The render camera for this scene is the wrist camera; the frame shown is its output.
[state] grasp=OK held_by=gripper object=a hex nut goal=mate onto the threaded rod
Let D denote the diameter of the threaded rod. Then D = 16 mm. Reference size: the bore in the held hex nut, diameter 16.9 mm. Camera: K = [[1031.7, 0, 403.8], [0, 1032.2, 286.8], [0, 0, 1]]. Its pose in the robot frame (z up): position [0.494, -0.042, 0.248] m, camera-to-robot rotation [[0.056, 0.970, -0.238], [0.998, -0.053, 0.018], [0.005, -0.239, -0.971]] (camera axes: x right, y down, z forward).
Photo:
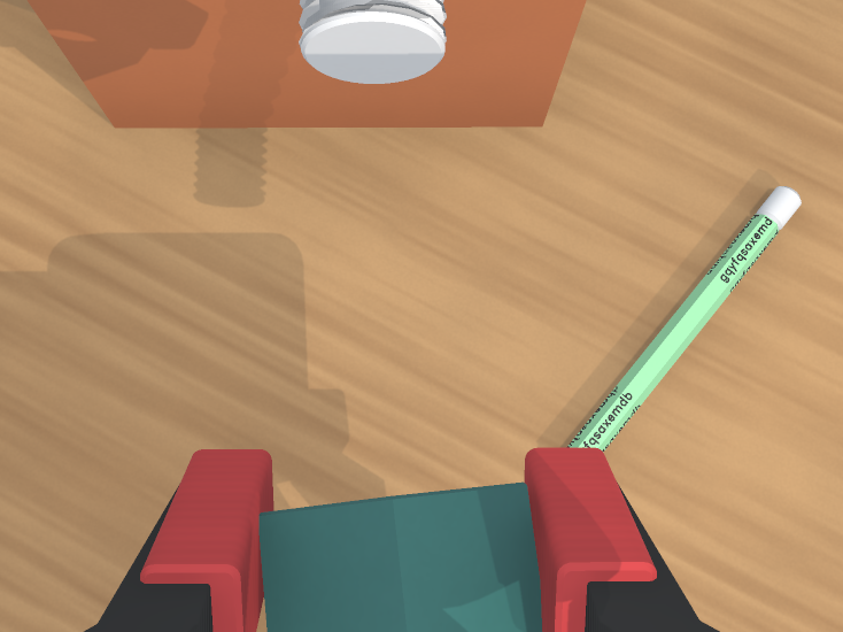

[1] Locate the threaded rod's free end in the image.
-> [373, 54]

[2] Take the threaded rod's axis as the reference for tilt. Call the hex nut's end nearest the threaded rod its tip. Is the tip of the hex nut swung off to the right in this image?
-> No.

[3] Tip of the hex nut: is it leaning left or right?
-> Left.

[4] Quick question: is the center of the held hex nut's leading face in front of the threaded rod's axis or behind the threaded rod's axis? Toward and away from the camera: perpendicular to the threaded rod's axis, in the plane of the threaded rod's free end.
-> behind

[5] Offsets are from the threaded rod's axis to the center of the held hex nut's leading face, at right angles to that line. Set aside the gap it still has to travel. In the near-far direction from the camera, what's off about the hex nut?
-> It's too far from the camera.

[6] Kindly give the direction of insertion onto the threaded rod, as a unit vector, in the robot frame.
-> [-1.00, 0.05, 0.00]

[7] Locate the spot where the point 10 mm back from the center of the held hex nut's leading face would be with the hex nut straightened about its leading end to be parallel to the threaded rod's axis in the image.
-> [393, 601]

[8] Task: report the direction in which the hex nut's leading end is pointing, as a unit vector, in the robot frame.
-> [-1.00, -0.06, 0.02]

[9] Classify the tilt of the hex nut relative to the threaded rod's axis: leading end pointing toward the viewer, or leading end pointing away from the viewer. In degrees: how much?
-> toward, 1°

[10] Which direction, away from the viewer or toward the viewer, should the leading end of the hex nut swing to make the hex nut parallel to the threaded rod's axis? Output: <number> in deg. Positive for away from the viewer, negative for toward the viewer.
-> 1

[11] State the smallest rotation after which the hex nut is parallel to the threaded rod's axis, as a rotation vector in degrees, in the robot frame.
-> [0, -1, -6]

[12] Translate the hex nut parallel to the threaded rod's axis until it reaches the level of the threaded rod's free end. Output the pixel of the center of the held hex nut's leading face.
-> [392, 79]

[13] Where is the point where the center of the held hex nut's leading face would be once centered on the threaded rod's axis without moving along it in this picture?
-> [372, 496]

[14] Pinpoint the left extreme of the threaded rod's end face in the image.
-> [305, 54]

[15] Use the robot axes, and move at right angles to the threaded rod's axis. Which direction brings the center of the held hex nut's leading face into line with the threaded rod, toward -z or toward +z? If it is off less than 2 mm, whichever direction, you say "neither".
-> +z

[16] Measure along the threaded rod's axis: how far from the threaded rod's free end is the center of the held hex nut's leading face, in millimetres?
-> 46.1 mm

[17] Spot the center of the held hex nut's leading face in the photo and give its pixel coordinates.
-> [392, 498]

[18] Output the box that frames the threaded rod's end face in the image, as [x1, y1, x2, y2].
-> [305, 21, 440, 83]

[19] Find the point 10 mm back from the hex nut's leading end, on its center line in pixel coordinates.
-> [404, 600]
